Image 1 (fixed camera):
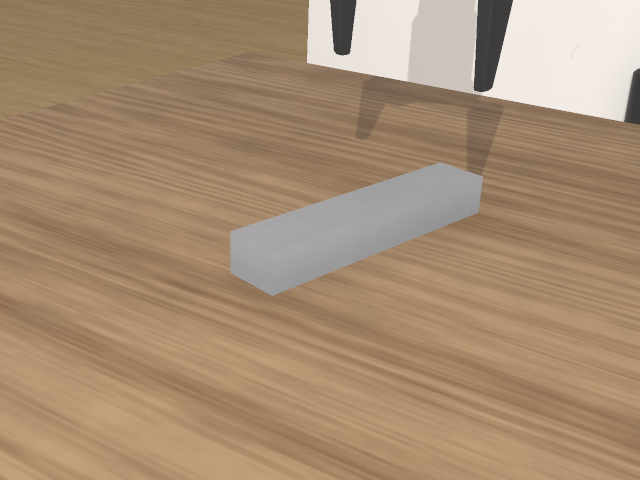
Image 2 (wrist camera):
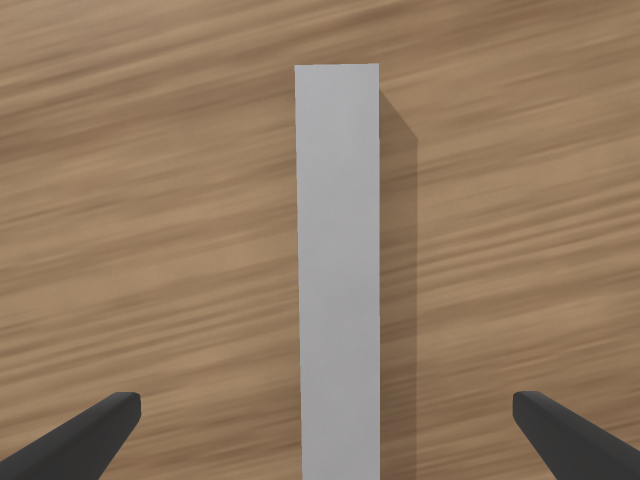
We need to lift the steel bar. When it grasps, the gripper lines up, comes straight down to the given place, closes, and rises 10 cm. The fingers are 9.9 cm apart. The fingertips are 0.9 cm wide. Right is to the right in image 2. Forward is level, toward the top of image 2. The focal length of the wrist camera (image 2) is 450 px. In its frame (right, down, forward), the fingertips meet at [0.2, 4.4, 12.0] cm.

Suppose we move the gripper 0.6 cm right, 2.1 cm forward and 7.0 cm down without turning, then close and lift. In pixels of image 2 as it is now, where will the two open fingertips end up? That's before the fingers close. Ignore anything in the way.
[220, 282] and [458, 281]

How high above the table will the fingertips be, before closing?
3.3 cm

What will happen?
The fingers miss it, and close on air.

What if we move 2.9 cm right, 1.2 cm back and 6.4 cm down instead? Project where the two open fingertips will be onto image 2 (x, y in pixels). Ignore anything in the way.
[276, 364] and [518, 364]

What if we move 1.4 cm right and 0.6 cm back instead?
[192, 426] and [563, 425]

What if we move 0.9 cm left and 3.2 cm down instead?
[151, 363] and [445, 362]
